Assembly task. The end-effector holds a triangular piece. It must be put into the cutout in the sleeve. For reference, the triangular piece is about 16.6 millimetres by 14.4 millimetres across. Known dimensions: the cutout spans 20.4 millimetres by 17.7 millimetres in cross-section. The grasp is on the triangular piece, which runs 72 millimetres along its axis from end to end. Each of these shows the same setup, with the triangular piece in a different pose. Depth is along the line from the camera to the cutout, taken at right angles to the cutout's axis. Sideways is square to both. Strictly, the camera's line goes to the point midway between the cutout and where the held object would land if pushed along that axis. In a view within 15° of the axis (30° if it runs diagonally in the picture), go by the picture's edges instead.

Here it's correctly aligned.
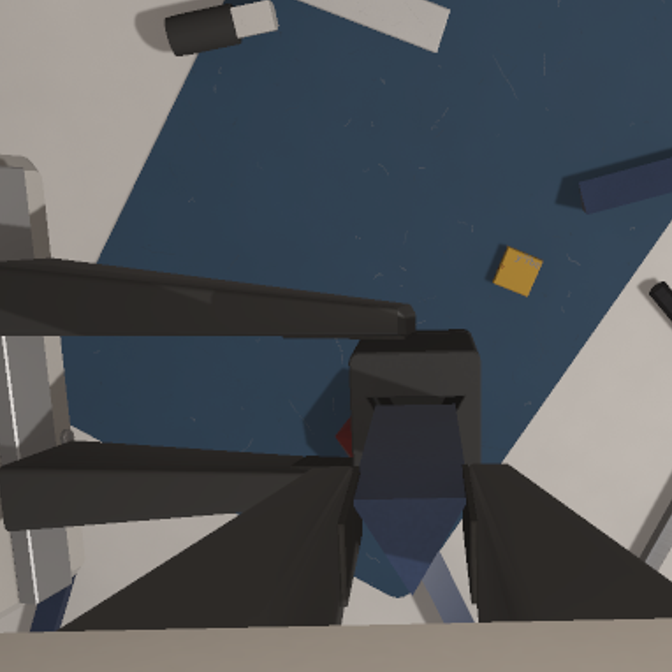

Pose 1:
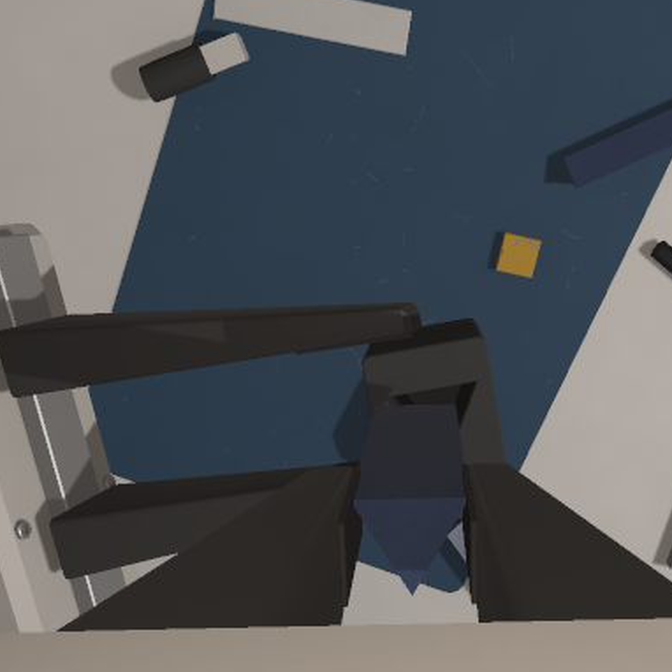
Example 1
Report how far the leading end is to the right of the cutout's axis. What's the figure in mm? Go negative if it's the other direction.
-4.1

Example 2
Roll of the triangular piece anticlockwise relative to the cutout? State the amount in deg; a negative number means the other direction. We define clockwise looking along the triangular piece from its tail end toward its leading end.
-9

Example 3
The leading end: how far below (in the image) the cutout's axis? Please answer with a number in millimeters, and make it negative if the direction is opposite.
0.4

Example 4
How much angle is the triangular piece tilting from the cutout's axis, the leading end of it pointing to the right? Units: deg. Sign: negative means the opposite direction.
0
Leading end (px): [416, 427]
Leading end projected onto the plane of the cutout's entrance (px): [416, 417]

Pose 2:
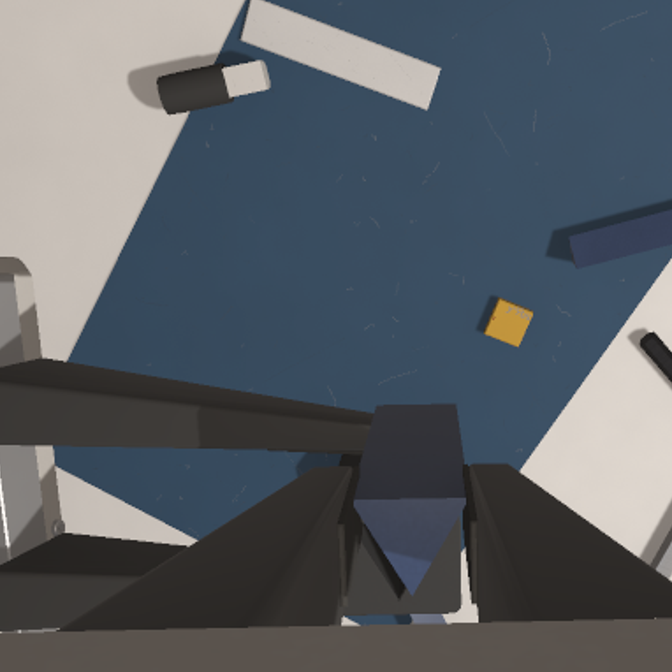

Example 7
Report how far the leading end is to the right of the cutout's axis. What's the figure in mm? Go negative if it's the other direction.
2.3

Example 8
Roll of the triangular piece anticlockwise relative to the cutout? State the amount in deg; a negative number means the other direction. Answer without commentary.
0

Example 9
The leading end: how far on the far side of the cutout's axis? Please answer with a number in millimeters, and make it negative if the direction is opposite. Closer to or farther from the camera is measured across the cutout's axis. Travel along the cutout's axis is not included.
-27.2

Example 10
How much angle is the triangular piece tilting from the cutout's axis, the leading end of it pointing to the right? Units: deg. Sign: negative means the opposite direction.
0
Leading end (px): [416, 427]
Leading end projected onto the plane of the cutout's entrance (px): [416, 426]

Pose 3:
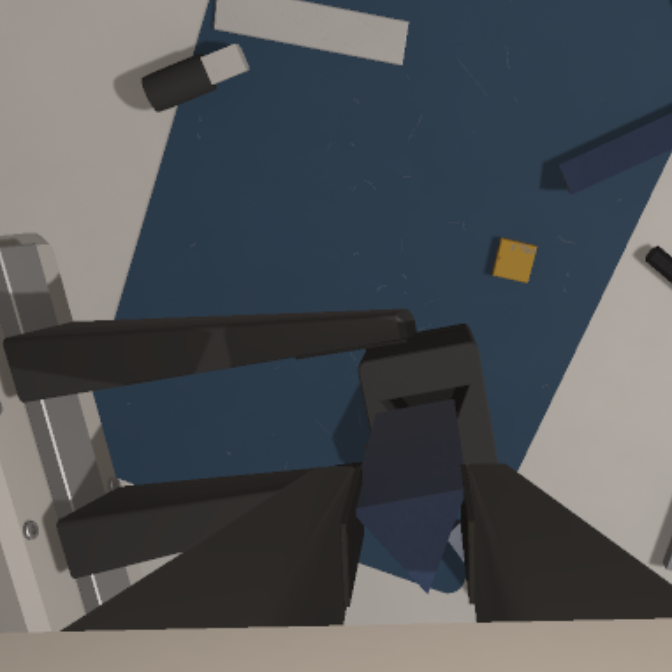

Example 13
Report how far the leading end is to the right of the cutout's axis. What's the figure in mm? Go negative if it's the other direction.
-2.1

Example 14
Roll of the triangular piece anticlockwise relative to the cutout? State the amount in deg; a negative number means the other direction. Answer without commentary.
0

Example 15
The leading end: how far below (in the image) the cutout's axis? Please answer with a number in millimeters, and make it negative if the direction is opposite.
-1.5

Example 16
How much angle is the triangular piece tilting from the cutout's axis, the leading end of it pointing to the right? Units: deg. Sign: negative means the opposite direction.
0
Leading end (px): [419, 428]
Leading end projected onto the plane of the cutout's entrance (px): [419, 412]

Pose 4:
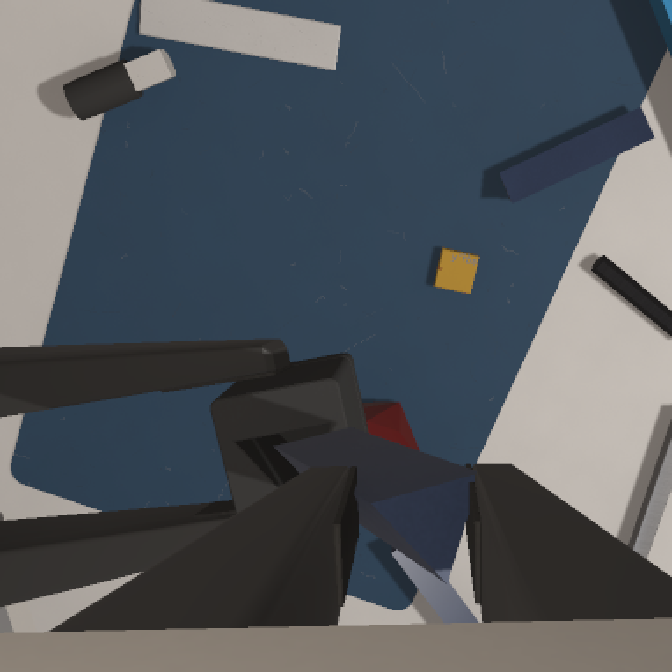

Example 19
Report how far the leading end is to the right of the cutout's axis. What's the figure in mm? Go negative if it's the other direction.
5.4

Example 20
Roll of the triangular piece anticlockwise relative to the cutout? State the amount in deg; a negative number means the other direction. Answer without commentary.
0

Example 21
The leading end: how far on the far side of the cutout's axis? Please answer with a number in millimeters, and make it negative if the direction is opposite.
-4.6

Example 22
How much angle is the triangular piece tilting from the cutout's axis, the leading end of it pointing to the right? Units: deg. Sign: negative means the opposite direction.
-14
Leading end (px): [318, 458]
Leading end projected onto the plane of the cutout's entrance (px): [320, 452]

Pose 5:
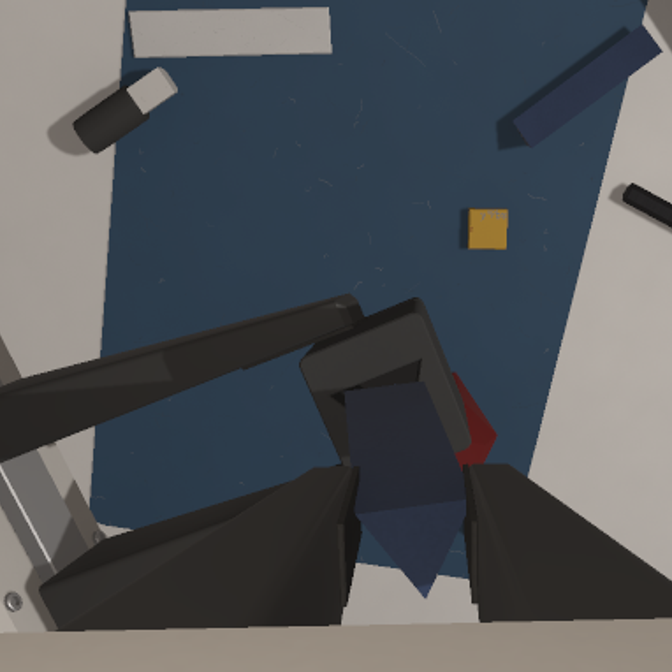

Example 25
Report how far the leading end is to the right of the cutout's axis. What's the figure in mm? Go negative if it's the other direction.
0.3

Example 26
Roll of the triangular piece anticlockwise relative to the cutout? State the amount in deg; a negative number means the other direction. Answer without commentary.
-16

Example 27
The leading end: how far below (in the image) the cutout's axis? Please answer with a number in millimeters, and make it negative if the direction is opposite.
0.7

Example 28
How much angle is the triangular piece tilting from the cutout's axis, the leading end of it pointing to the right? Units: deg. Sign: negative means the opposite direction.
-6
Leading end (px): [387, 408]
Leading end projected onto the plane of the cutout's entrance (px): [387, 406]
